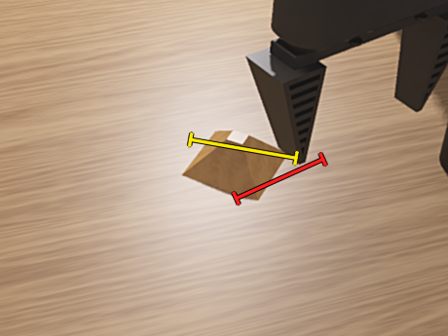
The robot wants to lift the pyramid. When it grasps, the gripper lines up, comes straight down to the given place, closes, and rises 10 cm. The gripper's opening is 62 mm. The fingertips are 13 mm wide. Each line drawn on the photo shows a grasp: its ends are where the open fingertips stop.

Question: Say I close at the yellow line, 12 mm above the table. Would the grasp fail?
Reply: Yes
